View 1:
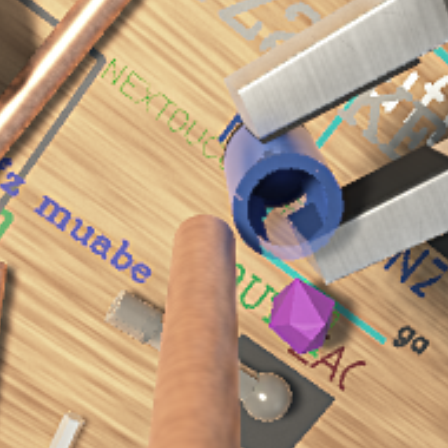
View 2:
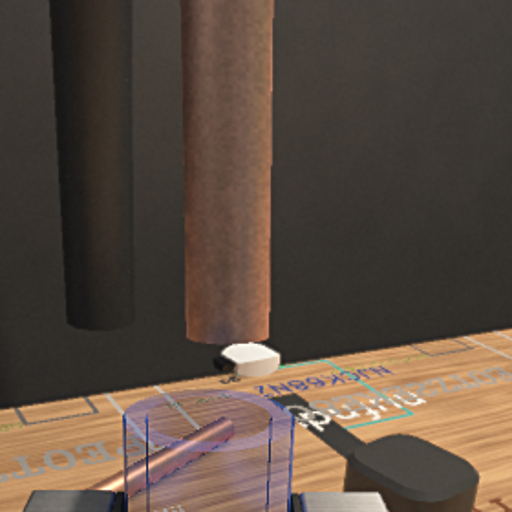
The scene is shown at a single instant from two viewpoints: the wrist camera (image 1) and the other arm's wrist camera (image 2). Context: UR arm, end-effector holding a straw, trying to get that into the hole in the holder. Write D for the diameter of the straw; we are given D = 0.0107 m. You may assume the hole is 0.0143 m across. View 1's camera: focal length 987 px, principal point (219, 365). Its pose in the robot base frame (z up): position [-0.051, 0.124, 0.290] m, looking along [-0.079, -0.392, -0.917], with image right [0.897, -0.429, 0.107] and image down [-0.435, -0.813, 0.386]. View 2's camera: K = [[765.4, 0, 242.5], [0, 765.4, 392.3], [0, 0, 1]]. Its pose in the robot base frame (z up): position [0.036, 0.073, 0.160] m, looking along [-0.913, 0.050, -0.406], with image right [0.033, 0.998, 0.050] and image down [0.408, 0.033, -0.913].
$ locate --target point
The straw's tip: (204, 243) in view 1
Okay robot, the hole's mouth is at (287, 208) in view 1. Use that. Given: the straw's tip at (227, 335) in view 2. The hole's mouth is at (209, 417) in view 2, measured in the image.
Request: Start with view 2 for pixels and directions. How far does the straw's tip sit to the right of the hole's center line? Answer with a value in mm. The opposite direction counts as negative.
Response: 2.0
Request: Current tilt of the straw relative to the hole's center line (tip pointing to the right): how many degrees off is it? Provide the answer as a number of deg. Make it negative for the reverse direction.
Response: 1.4
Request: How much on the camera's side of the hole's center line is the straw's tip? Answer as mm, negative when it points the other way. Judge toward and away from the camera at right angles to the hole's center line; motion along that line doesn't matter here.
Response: -15.3
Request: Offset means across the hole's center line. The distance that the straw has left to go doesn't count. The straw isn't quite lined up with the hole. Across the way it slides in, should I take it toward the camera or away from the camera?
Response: toward
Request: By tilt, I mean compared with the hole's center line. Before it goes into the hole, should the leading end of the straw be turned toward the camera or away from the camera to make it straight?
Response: away
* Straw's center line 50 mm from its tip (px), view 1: (197, 389)
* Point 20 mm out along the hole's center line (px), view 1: (301, 245)
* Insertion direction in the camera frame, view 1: [-0.04, -0.43, 0.90]
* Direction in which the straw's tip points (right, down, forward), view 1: [0.01, -0.48, 0.88]
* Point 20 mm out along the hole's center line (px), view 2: (211, 238)
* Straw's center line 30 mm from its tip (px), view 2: (227, 87)
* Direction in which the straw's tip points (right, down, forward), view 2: [0.00, 0.96, 0.27]
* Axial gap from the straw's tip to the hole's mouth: 5.4 mm
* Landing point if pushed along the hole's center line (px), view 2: (226, 375)
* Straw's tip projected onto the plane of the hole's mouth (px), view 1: (203, 233)
